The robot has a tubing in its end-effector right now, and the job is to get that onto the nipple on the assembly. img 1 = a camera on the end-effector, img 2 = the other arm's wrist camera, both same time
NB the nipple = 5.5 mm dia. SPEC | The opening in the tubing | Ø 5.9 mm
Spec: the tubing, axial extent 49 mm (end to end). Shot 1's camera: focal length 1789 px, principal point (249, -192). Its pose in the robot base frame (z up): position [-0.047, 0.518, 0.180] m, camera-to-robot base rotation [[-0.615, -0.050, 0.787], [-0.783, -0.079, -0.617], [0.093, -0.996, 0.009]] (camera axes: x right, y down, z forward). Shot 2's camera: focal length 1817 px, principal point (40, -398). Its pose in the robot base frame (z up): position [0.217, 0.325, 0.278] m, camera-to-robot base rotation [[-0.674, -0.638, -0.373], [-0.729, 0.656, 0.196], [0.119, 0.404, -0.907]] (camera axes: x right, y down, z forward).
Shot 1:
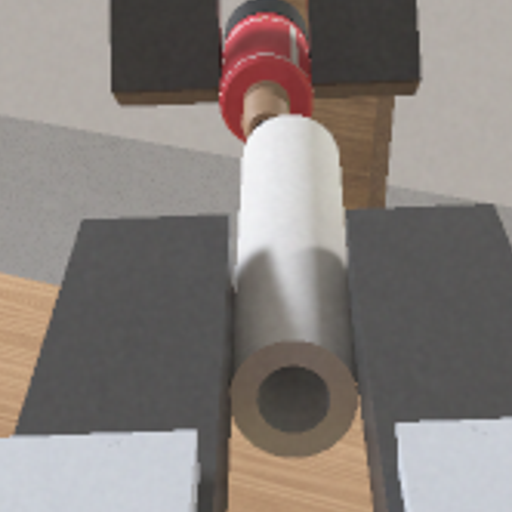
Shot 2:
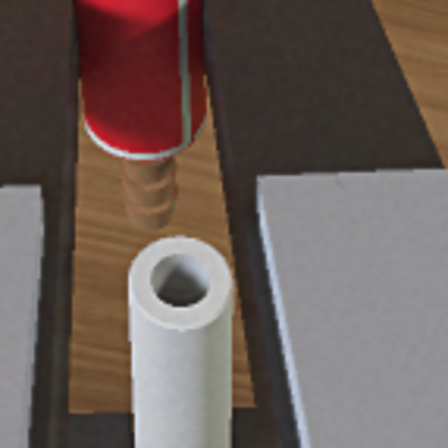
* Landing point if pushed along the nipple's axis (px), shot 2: (177, 208)
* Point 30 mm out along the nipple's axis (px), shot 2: (161, 413)
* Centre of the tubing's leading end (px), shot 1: (291, 159)
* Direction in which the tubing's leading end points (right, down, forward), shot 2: [-0.05, -0.80, -0.59]
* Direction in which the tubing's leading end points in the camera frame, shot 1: [0.02, -0.20, 0.98]

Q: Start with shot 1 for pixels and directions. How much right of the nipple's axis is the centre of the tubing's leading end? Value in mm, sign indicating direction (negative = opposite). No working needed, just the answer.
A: 2.6

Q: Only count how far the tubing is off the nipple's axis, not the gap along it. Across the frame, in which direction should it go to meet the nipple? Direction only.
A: left
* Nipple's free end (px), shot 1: (266, 131)
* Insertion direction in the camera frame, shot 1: [0.01, -0.09, 1.00]

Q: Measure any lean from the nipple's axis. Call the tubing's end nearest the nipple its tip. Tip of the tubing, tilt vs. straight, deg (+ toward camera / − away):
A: 6.3°
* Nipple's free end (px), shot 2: (150, 212)
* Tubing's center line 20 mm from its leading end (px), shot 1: (291, 241)
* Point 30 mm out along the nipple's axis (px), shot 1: (267, 215)
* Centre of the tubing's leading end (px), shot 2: (180, 280)

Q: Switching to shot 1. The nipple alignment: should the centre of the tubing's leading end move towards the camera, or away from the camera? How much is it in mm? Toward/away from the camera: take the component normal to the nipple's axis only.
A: 0.3 mm towards
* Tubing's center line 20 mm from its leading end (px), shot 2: (182, 390)
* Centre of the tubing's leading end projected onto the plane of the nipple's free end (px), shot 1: (289, 133)
